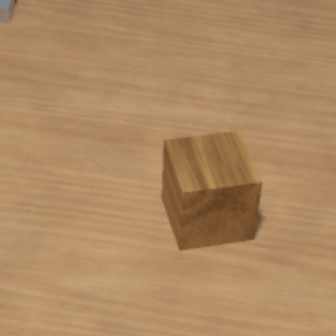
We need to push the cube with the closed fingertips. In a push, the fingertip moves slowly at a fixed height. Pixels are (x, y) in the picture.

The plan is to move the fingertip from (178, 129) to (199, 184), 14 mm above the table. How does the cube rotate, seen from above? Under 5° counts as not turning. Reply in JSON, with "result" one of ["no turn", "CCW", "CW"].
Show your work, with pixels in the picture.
In the picture, it goes mostly down.
The center of mass is at (209, 190). Projected to the push's height, it's at (208, 202).
The push's line passes through the center of mass.
Pushing down, through the center of mass, slides it with almost no turn.
Answer: {"result": "no turn"}
